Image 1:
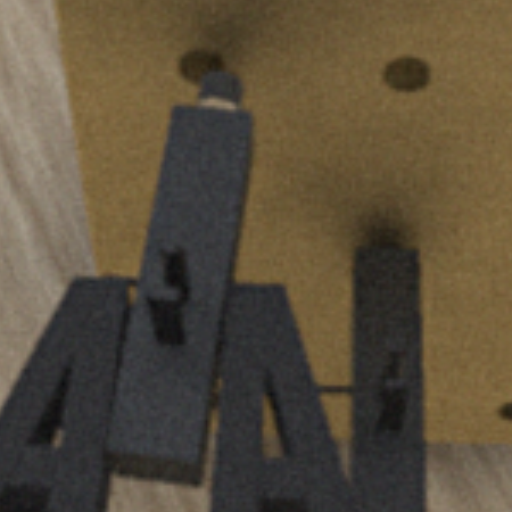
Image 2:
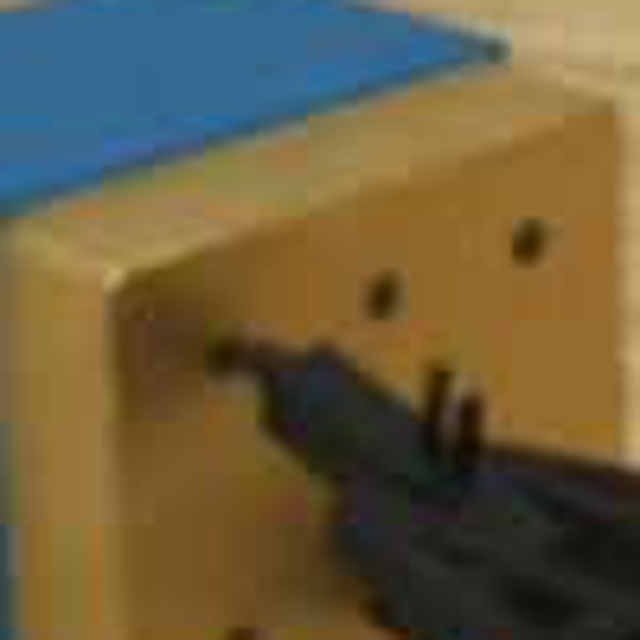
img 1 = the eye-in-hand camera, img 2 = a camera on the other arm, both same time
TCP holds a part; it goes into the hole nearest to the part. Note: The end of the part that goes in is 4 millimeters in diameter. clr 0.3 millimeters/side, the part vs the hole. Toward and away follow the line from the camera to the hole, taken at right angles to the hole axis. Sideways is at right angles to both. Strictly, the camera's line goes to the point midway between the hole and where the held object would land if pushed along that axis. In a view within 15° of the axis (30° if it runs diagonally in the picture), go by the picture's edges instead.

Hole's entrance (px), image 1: [201, 67]
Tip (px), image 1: [222, 83]
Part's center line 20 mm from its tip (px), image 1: [187, 284]
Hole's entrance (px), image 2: [226, 356]
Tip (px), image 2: [259, 357]
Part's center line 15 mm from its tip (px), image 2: [367, 444]
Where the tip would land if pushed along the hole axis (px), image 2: [243, 350]
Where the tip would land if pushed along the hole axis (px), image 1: [224, 68]
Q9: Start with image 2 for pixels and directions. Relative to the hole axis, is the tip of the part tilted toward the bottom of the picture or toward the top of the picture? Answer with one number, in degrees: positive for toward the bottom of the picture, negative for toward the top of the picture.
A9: -11
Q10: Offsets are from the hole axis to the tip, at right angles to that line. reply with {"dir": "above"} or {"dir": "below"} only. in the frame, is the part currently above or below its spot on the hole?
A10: {"dir": "above"}
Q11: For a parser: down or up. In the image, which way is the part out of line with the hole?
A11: up
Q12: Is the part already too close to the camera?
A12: No
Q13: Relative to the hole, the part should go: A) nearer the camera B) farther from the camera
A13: A
